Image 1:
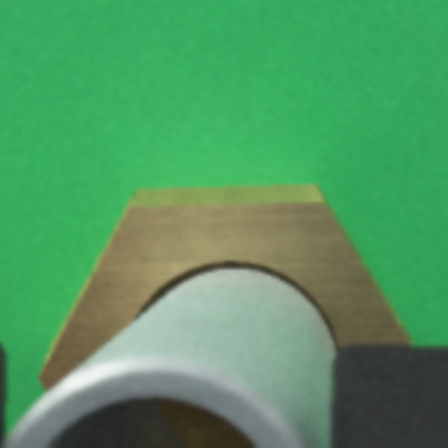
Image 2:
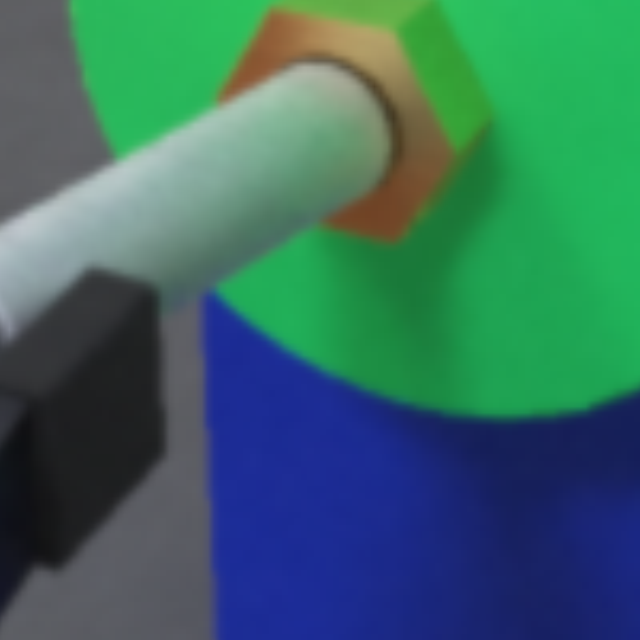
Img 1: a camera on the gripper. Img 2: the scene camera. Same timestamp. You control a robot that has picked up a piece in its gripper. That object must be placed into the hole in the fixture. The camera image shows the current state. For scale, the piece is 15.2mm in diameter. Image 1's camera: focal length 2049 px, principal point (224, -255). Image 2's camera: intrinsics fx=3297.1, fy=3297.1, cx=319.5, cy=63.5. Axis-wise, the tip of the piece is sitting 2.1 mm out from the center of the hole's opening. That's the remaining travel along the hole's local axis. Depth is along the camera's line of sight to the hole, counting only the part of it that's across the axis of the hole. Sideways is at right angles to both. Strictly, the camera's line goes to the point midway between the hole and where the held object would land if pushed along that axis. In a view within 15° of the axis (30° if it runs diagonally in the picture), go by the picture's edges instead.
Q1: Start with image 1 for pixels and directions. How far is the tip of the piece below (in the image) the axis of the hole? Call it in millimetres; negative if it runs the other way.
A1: -0.3

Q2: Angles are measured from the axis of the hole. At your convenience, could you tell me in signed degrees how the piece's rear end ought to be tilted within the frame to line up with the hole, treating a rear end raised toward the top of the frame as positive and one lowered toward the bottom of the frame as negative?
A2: -6°

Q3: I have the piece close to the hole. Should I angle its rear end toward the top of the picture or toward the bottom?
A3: Bottom

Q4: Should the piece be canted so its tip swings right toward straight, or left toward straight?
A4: Left

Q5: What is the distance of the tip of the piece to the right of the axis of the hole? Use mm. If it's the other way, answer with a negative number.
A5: 0.2

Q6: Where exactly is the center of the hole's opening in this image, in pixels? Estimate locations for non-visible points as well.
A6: (231, 373)

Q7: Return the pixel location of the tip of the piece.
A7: (234, 375)

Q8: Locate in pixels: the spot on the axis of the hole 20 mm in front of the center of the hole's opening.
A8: (232, 440)

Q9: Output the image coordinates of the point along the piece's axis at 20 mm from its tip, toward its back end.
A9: (217, 410)

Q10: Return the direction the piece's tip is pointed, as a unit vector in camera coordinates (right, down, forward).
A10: [0.06, 0.19, 0.98]

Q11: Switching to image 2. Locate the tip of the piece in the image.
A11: (326, 132)

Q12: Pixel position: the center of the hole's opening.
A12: (333, 126)

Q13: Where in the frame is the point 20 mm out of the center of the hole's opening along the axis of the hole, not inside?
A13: (240, 207)

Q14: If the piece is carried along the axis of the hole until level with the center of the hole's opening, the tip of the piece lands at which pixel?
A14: (335, 124)

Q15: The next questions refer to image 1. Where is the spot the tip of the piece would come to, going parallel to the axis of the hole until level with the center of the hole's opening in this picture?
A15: (234, 369)
